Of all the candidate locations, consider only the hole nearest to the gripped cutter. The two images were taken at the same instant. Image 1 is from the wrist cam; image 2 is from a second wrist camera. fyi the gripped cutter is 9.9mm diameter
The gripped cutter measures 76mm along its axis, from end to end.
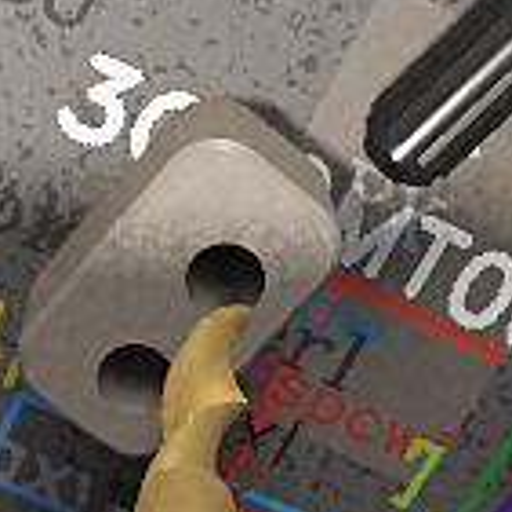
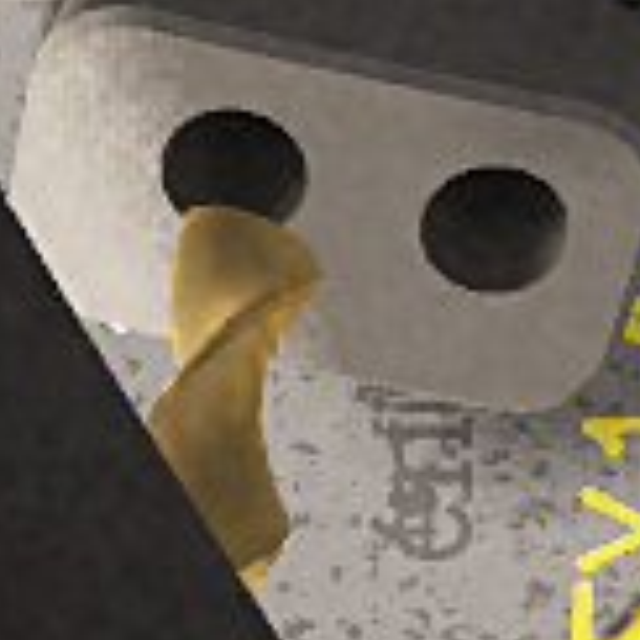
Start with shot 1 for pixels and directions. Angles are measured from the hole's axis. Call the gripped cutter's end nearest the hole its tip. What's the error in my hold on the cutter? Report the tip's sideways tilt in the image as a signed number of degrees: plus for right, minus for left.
5.1°
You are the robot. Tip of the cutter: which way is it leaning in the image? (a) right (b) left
a
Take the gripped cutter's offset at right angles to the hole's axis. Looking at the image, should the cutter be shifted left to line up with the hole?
No
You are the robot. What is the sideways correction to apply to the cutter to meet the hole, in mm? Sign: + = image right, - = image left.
+1.3 mm
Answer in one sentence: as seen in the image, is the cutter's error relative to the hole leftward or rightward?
Its error is leftward.
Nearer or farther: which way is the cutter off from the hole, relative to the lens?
Farther
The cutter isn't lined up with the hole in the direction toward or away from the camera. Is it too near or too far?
Too far
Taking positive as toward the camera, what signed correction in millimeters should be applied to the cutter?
+2.4 mm
